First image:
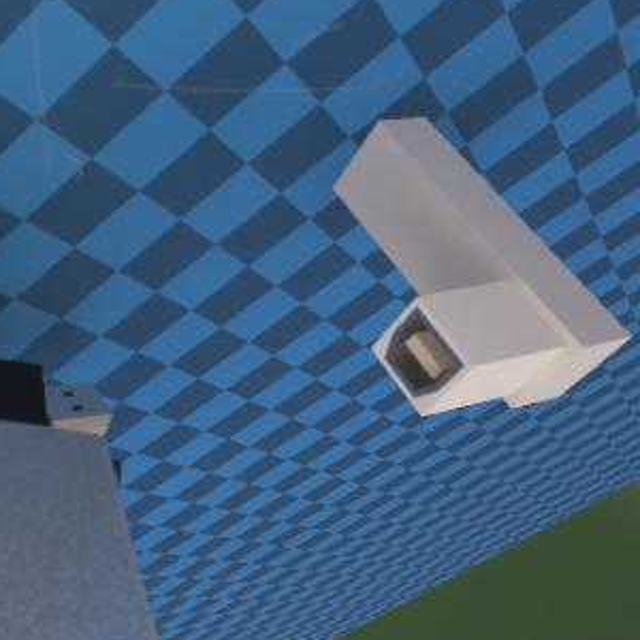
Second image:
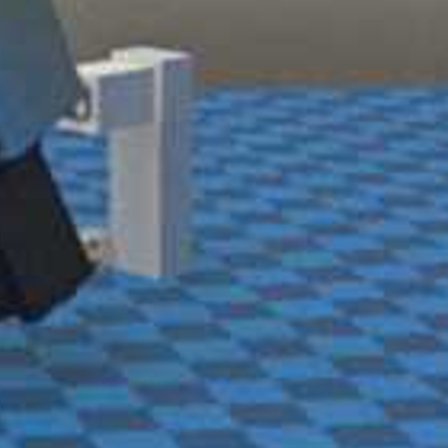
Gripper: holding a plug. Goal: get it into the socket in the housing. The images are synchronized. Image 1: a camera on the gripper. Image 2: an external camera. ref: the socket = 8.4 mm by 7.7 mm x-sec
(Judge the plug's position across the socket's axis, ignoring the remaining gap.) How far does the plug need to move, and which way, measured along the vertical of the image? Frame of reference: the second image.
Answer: 29.9 mm toward the top
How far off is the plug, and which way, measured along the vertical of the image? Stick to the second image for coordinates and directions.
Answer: 29.9 mm toward the bottom
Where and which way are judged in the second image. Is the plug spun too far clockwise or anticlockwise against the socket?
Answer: anticlockwise
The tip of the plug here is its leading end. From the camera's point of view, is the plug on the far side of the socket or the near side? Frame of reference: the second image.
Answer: The near side
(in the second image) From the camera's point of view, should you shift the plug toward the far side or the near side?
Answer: The far side
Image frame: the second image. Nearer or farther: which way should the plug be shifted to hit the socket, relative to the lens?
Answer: Farther
